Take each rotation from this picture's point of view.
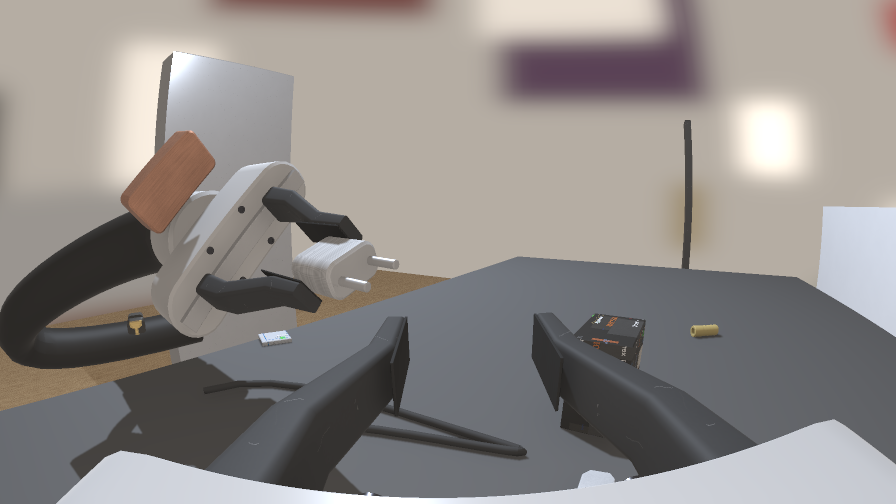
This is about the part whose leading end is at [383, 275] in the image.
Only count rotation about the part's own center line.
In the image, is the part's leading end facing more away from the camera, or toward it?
Toward
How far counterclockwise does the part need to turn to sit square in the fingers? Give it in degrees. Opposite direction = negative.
24
